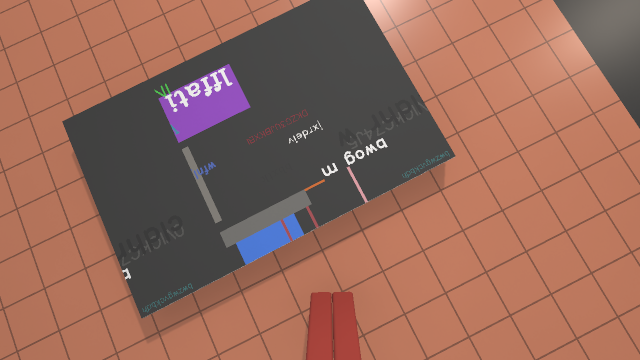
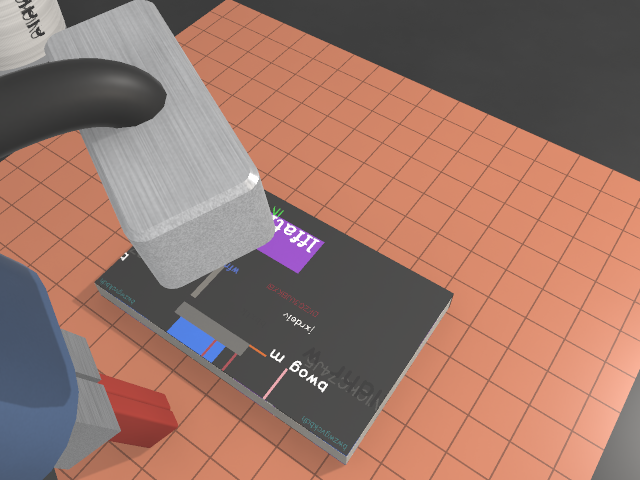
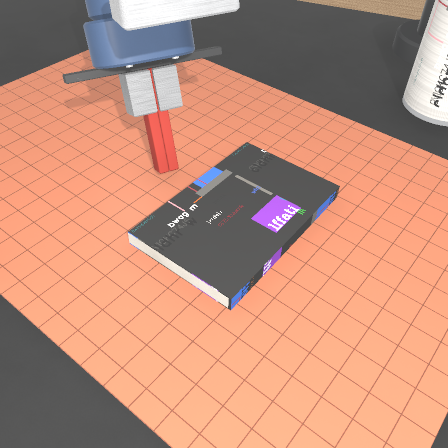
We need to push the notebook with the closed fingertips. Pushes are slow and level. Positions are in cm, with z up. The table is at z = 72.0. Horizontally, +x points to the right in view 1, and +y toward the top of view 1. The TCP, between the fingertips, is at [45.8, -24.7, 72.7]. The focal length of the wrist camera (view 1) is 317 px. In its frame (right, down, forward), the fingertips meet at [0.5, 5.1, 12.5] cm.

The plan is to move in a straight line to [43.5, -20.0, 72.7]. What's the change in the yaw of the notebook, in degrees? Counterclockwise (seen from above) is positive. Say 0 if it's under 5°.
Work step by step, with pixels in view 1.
The push goes from [332, 307] to [276, 189].
In view 1, it goes mostly up.
The center of mass is at [256, 141].
The push's line passes through the center of mass.
Pushing up, through the center of mass, slides it with almost no turn.
Answer: 0
